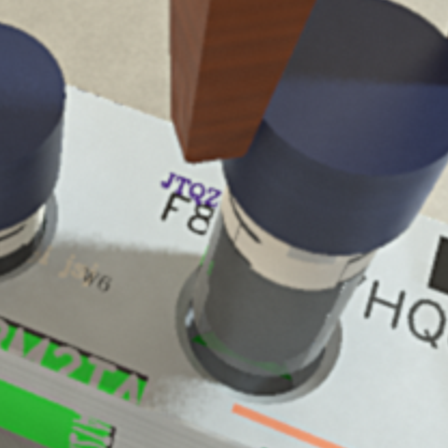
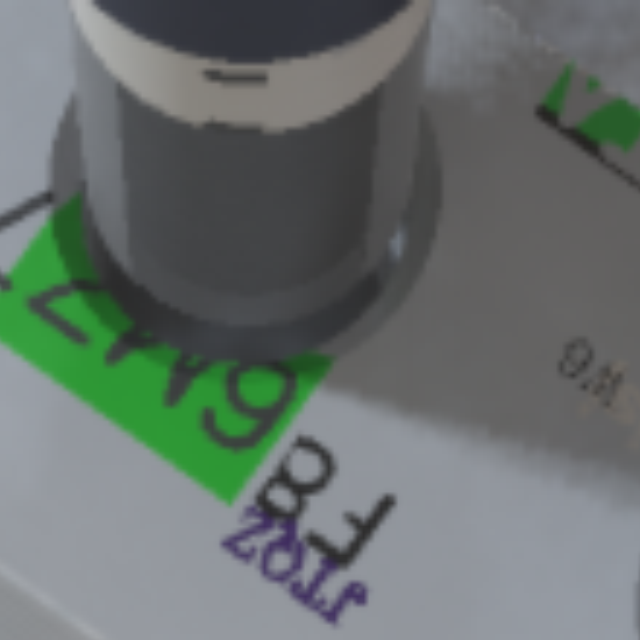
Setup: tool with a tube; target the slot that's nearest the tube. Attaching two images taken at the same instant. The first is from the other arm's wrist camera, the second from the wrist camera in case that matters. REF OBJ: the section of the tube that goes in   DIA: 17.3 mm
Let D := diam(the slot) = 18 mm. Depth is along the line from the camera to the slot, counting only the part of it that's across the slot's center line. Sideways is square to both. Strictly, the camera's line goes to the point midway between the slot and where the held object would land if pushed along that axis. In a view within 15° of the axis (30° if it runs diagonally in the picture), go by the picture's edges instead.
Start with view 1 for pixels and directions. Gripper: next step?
It's lined up and straight, so guide it straight in.
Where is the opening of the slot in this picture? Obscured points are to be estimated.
(258, 323)
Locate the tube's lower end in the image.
(260, 312)
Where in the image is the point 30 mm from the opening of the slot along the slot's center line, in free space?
(308, 204)
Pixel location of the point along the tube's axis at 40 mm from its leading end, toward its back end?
(334, 137)
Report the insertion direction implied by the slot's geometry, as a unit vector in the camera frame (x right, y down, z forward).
[-0.05, 0.59, 0.81]
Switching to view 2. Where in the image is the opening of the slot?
(244, 187)
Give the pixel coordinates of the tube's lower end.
(248, 171)
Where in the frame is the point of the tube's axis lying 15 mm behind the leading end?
(250, 40)
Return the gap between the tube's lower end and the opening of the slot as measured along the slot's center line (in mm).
3 mm
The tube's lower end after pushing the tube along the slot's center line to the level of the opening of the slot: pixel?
(248, 192)
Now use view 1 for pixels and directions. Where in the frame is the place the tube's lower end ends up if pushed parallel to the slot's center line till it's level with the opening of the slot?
(256, 321)
